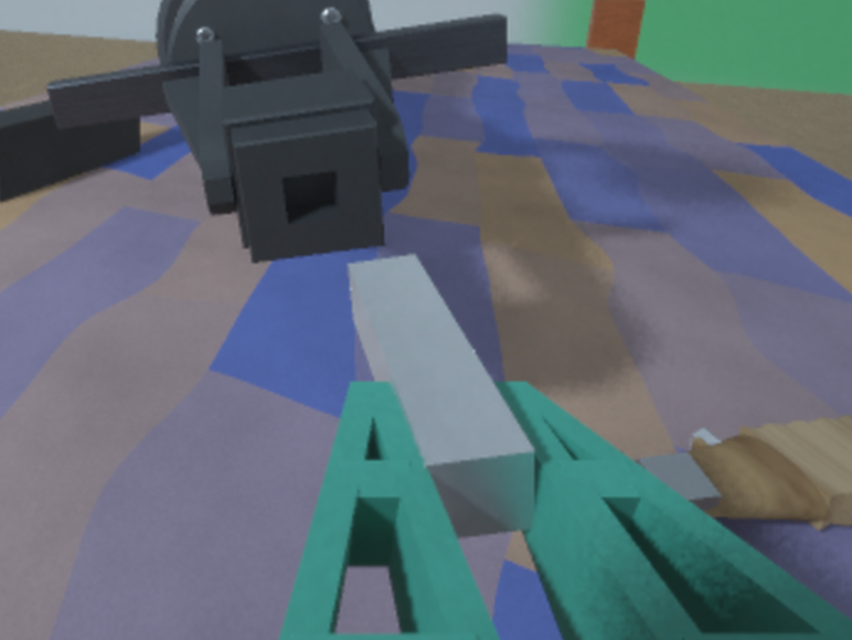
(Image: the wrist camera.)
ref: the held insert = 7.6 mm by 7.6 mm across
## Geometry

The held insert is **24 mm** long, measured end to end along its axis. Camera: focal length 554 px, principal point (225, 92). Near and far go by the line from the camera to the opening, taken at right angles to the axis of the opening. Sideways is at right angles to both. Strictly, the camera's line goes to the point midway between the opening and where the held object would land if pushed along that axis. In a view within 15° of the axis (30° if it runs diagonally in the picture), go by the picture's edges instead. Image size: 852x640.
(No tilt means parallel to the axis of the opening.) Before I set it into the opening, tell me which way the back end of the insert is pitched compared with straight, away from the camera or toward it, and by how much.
Toward the camera by 2°
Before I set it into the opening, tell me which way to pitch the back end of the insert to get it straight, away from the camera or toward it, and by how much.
Away from the camera by 2°
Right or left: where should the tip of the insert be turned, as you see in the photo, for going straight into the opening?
right
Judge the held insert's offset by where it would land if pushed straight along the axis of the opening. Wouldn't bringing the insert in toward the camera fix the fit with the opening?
No
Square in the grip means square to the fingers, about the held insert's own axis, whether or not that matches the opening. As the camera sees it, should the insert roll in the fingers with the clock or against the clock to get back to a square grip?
with the clock
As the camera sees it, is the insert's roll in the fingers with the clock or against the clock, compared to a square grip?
against the clock
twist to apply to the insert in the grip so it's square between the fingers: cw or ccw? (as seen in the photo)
cw
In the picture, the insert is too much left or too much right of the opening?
Too much right
